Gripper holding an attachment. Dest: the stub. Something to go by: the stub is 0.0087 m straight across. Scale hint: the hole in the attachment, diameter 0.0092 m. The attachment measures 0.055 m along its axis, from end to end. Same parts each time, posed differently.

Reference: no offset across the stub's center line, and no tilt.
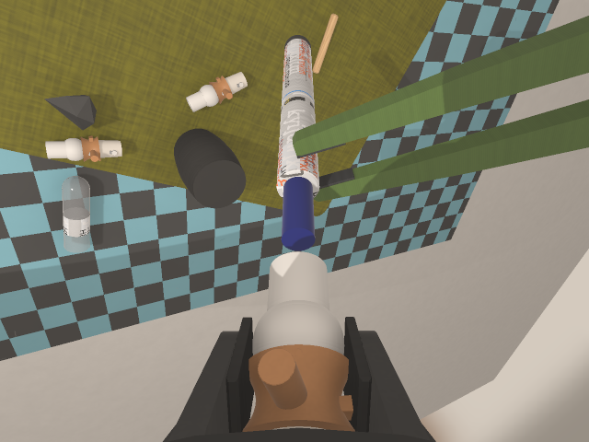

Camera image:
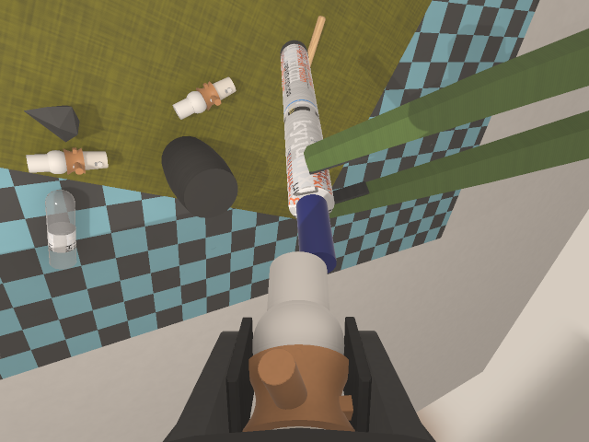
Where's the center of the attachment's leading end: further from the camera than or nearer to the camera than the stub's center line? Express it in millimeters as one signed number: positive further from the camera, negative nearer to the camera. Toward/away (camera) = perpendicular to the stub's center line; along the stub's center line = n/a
+1
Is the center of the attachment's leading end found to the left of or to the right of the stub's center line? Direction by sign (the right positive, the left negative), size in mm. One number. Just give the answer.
-5
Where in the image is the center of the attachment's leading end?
(298,269)
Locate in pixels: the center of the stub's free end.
(318,264)
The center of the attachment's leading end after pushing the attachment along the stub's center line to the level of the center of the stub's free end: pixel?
(298,268)
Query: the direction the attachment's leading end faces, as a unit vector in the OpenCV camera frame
[0.00, -0.71, 0.71]

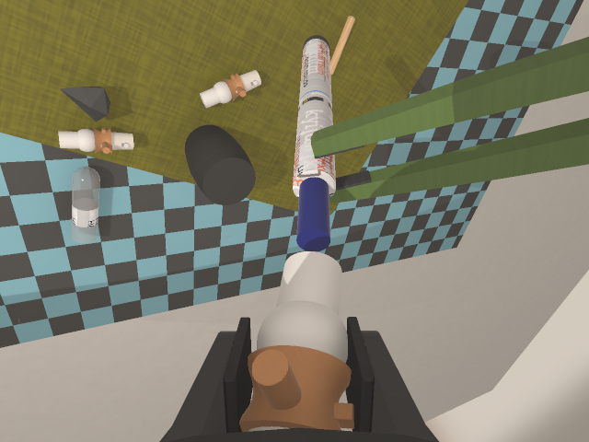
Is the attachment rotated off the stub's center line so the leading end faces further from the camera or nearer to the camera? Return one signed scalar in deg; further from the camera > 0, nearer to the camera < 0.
-1
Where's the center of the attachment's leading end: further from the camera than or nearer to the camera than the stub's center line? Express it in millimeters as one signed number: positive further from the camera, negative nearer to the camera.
0
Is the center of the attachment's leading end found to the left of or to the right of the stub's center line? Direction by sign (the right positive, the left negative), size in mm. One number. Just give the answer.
0
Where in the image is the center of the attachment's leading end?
(313,269)
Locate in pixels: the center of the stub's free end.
(313,240)
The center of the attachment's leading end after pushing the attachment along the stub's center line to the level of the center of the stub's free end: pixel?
(313,240)
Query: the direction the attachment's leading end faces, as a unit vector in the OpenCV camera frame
[0.13, -0.72, 0.68]

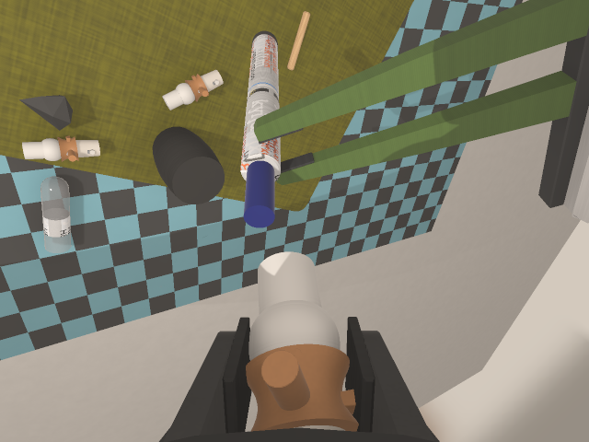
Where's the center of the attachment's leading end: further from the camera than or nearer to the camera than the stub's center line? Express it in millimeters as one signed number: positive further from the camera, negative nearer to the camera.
-2
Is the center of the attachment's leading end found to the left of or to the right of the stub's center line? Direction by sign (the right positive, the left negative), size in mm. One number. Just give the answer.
+7
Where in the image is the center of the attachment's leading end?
(286,269)
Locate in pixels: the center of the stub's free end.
(259,217)
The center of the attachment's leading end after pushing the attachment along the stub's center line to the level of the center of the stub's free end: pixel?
(284,211)
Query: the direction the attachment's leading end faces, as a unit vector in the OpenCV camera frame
[-0.11, -0.71, 0.70]

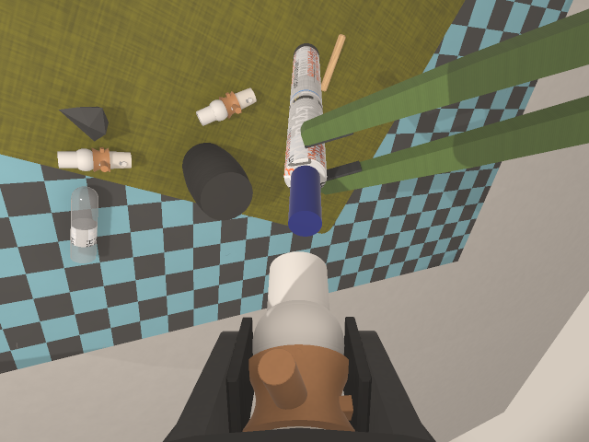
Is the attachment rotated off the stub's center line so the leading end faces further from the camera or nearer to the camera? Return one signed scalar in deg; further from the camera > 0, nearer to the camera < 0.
-4
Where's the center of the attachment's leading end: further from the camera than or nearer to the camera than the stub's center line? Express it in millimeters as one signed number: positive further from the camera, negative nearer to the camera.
+4
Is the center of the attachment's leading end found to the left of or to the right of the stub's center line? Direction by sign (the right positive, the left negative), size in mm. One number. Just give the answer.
-2
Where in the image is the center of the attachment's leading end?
(298,269)
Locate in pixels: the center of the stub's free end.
(305,224)
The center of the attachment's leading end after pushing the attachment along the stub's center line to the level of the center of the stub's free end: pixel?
(299,236)
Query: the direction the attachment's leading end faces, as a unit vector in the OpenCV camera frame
[0.00, -0.71, 0.71]

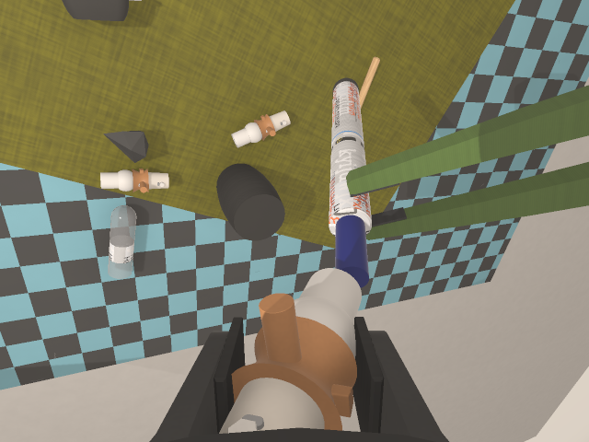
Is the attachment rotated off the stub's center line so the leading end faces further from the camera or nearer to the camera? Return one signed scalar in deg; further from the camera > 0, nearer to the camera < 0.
+16
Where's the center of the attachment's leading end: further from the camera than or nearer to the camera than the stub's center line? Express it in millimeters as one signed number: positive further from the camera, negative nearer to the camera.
0
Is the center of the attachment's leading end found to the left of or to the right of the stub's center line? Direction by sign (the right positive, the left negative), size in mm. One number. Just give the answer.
-4
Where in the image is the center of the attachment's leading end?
(334,291)
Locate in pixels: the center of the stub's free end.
(352,278)
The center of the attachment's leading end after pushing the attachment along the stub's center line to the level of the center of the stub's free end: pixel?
(334,278)
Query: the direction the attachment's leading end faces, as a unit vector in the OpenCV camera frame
[0.32, -0.40, 0.86]

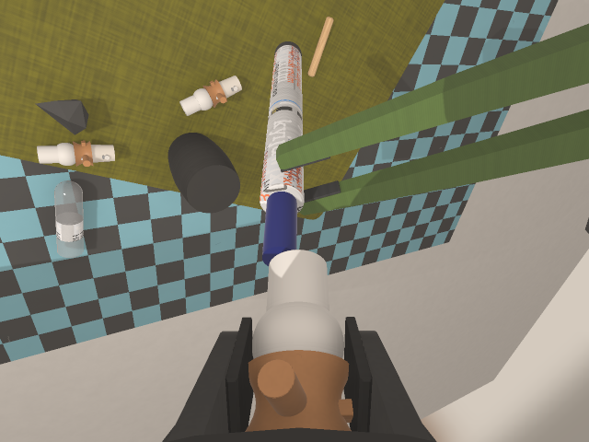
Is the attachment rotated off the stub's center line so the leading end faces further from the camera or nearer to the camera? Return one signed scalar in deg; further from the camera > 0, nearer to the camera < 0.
-4
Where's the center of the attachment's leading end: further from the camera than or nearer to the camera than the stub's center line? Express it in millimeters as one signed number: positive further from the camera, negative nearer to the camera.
-3
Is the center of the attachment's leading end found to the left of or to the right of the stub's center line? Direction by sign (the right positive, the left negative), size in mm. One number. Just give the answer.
+5
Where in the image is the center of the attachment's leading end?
(297,266)
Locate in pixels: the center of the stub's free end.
(279,258)
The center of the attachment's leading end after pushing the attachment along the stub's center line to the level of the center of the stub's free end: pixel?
(297,251)
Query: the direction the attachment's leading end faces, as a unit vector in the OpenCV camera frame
[-0.01, -0.76, 0.66]

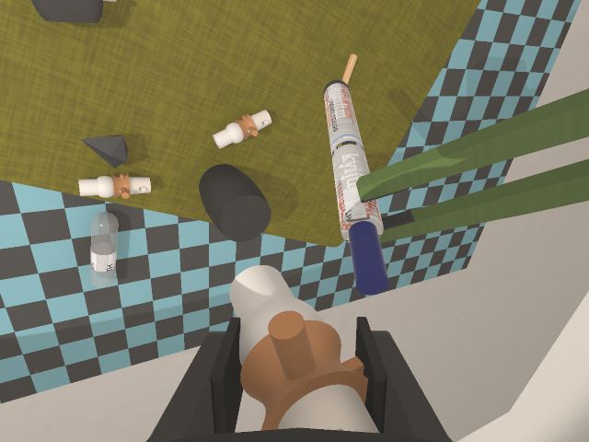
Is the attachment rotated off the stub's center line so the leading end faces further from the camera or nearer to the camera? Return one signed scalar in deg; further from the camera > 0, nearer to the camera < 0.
+10
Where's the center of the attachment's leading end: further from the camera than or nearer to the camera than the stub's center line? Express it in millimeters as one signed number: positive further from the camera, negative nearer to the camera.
-6
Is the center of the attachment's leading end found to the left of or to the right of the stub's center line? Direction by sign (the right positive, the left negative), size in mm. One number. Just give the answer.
-30
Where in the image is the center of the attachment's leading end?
(256,288)
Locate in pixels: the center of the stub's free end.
(372,284)
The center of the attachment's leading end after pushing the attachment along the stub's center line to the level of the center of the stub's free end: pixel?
(258,273)
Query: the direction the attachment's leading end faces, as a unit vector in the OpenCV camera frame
[-0.37, -0.46, 0.81]
